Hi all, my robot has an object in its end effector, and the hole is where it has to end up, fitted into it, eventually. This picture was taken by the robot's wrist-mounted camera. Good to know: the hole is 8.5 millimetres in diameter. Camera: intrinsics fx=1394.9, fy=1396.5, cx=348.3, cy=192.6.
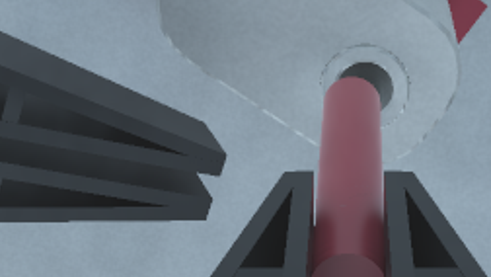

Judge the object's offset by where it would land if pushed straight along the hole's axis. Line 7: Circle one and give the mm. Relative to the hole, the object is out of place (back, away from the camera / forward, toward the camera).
Forward, toward the camera, 2 mm
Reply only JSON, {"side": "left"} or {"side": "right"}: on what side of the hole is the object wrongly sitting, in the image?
{"side": "left"}
